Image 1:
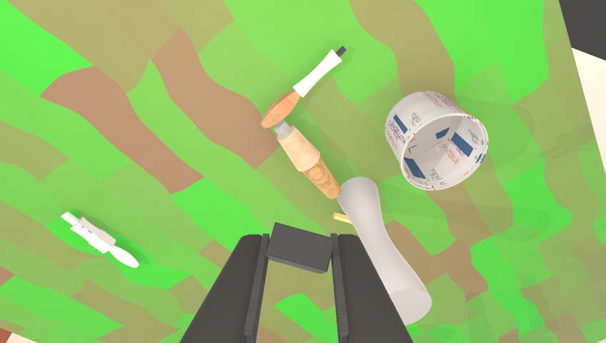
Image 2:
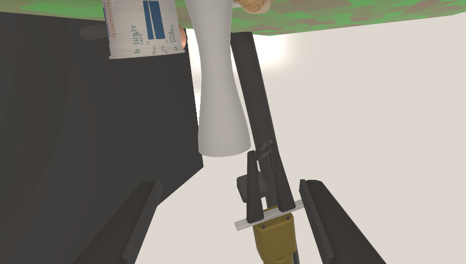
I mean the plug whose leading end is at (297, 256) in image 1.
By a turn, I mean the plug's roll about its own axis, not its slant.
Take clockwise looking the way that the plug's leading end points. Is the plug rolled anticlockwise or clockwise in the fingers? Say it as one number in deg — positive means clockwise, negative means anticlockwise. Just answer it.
15

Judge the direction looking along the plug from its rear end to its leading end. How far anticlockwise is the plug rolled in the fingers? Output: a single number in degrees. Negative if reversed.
-15
